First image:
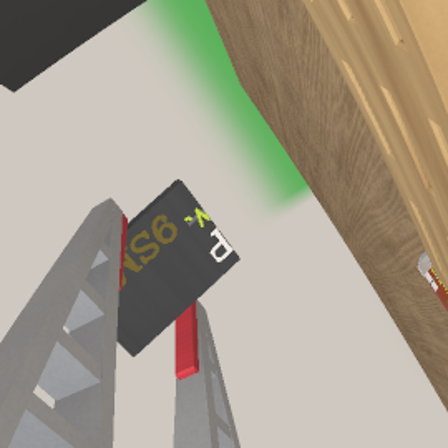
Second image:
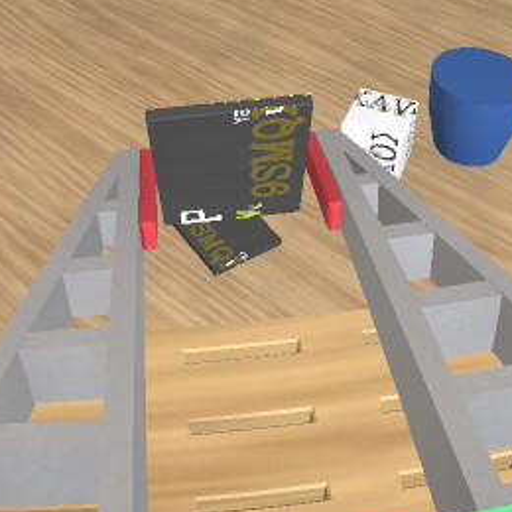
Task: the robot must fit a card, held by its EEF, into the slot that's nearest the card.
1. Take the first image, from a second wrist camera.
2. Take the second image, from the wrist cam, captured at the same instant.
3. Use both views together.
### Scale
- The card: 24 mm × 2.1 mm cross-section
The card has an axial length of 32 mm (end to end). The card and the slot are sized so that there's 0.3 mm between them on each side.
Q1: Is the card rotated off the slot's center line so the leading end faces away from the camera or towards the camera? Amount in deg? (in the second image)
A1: Away, 17 degrees
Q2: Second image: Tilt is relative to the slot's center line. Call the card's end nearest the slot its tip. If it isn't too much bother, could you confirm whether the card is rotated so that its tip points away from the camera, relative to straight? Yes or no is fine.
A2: Yes
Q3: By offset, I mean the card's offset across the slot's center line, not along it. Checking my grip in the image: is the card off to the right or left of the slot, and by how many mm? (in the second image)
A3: Left, 1.5 mm
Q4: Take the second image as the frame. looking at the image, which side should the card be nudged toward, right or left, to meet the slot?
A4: right
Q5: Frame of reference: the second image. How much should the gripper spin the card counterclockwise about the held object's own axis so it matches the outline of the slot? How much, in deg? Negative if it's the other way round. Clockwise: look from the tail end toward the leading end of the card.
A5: 0
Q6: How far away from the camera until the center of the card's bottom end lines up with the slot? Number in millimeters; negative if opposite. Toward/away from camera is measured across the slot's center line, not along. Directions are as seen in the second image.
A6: -0.4
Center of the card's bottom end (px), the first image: [210, 219]
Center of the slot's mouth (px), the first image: [370, 111]
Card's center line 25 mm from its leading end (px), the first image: [123, 299]
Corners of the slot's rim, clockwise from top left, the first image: [343, 62], [348, 66], [393, 158], [388, 153]
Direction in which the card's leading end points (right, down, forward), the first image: [0.73, -0.67, 0.12]
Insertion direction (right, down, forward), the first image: [0.83, -0.54, -0.13]
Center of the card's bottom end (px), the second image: [231, 214]
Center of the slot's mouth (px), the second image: [241, 351]
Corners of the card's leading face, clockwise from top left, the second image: [163, 215], [297, 201], [299, 212], [164, 226]
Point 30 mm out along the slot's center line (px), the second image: [240, 257]
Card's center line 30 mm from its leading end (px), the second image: [229, 114]
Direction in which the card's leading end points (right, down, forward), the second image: [0.04, 0.54, 0.84]
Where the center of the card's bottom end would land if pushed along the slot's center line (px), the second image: [234, 349]
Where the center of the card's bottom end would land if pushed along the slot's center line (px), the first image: [371, 116]
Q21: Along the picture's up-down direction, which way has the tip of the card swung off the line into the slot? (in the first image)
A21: Upward
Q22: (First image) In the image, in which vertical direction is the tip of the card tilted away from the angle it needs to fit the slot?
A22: Up
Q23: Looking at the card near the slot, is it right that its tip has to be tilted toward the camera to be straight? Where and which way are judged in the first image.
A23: Yes
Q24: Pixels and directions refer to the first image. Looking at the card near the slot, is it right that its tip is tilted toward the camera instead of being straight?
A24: No
